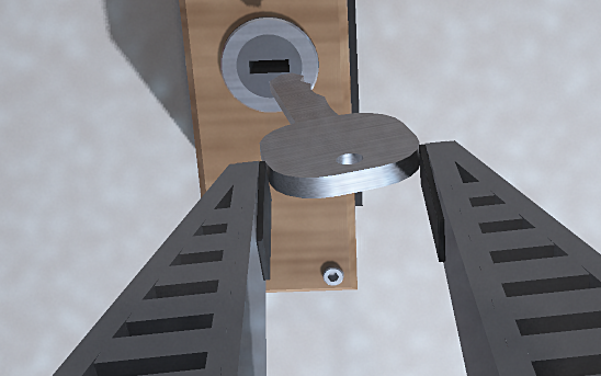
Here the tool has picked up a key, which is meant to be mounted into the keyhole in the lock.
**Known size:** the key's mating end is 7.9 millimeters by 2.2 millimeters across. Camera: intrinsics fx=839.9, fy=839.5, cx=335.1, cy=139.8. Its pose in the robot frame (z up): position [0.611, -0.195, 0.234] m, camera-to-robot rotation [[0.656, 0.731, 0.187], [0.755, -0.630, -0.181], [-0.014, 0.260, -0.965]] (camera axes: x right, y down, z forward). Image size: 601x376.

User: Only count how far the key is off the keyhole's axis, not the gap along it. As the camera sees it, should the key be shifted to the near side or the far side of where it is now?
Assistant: the far side
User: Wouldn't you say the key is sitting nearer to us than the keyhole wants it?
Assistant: Yes
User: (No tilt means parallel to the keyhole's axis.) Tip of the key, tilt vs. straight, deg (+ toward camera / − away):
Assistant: -4°
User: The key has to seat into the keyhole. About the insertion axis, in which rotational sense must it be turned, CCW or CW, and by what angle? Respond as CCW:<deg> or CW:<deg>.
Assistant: CW:3
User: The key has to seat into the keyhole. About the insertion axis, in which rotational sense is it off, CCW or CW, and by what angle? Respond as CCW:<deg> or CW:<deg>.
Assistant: CCW:3
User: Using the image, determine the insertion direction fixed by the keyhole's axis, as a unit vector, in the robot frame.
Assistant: [-0.08, 0.06, -0.99]
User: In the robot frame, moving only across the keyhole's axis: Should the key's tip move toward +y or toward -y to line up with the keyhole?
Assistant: -y
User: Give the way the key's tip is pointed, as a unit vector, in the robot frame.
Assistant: [-0.24, -0.14, -0.96]
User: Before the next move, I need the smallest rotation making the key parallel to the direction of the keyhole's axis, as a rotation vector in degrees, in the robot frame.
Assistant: [11, -9, -2]
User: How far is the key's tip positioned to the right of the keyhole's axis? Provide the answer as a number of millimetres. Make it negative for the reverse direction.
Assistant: 4
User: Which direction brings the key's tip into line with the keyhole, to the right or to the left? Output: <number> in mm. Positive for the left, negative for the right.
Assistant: 4
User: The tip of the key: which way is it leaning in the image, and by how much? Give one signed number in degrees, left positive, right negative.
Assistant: 14°
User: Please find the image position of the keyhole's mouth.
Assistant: (269, 66)
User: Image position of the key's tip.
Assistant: (286, 79)
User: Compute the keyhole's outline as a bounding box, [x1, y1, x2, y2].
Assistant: [248, 59, 289, 73]
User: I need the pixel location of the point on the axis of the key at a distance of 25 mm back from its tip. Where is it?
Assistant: (315, 119)
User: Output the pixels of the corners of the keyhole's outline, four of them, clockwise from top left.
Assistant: (248, 60), (288, 59), (289, 72), (249, 73)
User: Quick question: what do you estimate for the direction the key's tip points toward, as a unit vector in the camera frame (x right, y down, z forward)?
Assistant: [-0.25, -0.34, 0.91]
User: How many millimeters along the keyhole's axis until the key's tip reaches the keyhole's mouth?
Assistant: 11 mm
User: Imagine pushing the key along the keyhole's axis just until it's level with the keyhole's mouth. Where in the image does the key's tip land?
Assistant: (290, 63)
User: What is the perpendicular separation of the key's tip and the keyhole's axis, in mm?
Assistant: 4
